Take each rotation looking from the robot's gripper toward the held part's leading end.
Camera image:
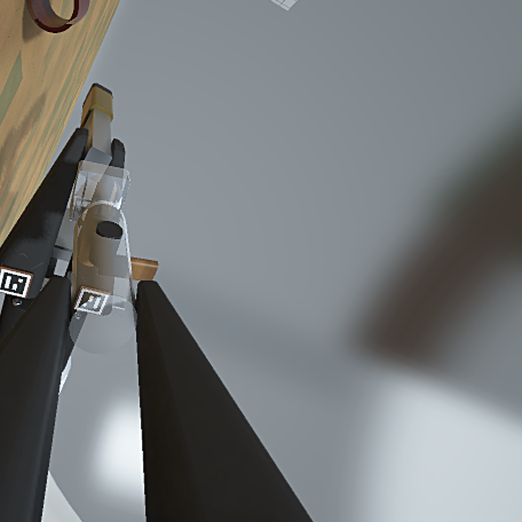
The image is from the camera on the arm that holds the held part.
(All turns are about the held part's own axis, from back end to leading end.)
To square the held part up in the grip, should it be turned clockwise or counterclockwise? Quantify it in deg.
12° counterclockwise
